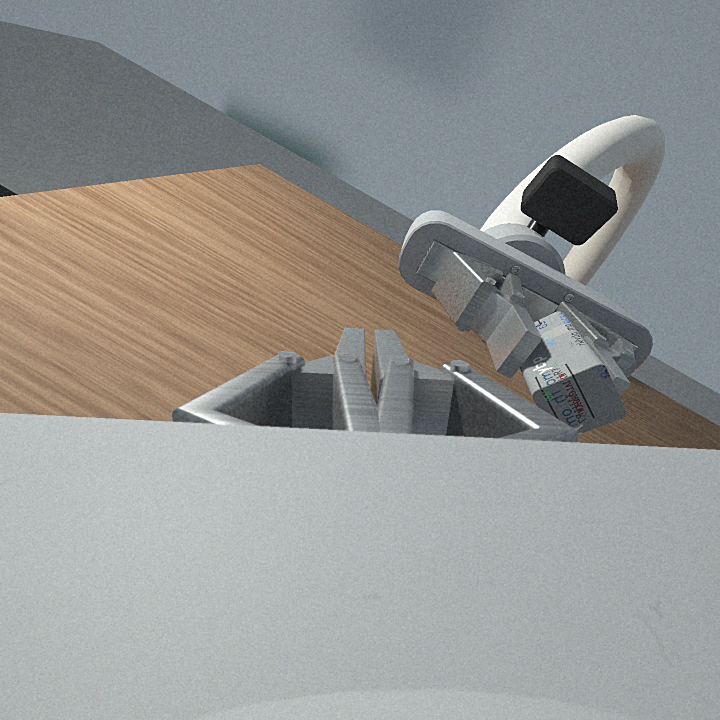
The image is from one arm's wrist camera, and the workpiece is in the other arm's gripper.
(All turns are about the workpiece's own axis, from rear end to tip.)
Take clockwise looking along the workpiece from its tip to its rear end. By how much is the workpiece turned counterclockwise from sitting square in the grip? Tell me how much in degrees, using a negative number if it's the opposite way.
-31.7
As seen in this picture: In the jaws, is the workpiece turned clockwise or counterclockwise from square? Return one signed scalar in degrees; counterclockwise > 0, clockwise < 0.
-31.7
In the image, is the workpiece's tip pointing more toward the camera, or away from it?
toward
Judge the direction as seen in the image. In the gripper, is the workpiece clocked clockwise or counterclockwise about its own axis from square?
clockwise
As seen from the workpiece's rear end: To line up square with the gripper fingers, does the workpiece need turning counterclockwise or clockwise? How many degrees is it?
clockwise, 31.7°
